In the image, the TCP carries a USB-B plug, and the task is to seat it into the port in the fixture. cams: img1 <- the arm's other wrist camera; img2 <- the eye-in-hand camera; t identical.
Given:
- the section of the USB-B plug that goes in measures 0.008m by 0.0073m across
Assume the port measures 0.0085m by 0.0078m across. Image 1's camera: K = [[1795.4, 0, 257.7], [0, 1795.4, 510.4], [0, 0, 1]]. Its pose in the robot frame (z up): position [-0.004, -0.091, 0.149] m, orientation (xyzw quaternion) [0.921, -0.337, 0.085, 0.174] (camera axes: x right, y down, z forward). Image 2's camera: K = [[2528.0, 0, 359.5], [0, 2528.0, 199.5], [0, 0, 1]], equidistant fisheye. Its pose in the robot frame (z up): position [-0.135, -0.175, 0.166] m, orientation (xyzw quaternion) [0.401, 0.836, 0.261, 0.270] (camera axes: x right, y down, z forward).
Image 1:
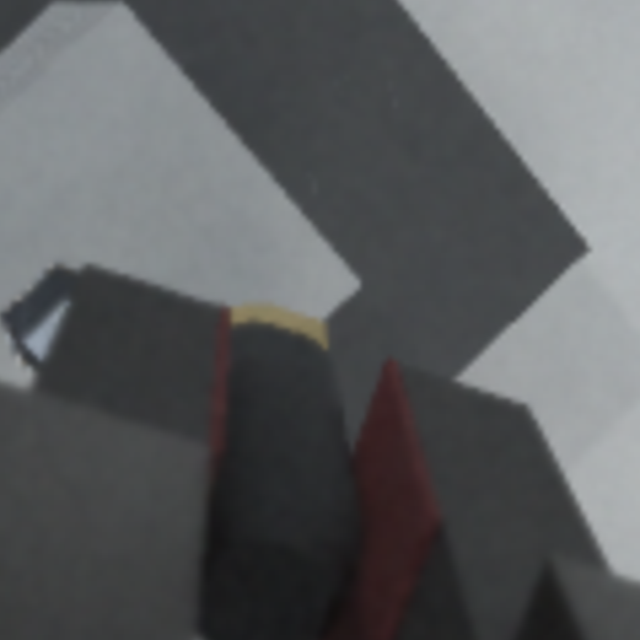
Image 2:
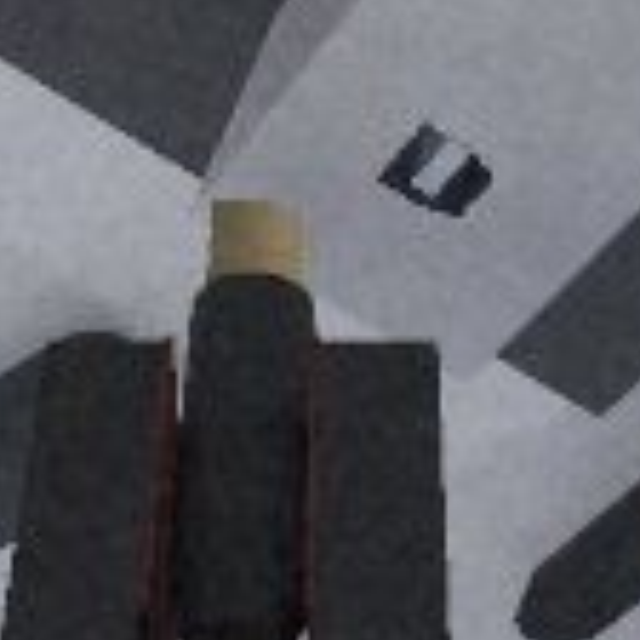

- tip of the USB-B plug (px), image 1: (261, 354)
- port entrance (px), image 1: (64, 325)
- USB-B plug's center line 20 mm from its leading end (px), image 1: (262, 431)
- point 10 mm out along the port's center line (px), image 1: (88, 348)
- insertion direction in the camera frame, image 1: [-0.27, -0.26, 0.92]
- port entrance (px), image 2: (438, 174)
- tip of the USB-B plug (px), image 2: (258, 238)
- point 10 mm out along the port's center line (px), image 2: (411, 254)
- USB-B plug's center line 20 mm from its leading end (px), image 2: (250, 386)
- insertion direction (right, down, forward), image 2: [0.24, -0.65, 0.72]
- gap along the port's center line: 8.1 mm
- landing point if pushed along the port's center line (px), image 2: (284, 175)
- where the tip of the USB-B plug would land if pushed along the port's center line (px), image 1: (233, 335)

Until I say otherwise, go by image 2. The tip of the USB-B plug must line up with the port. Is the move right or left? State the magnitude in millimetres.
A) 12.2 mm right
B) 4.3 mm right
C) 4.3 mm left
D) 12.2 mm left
A

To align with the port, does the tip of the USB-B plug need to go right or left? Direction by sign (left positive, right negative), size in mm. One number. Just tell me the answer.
-12.2

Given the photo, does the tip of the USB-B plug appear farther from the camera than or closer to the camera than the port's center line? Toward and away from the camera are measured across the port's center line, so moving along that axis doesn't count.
farther

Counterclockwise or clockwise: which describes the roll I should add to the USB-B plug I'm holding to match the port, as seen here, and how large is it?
Clockwise, 31°.

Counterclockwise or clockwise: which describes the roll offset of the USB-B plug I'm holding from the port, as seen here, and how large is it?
Counterclockwise, 31°.

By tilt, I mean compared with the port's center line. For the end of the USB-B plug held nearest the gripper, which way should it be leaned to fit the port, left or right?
left

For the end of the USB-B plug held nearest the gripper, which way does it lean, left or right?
right

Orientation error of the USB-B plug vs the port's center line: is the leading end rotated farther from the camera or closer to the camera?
farther

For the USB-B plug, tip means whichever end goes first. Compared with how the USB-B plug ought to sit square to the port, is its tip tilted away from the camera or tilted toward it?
Away from the camera

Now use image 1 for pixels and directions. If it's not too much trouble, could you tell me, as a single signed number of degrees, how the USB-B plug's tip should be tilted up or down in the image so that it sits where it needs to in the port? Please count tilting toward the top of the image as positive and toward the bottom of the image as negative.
-4°
